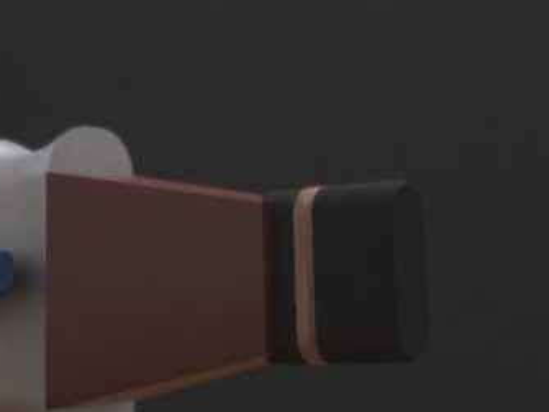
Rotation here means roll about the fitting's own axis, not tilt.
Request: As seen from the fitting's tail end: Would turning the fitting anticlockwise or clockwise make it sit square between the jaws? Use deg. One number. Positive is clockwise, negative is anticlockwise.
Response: -5
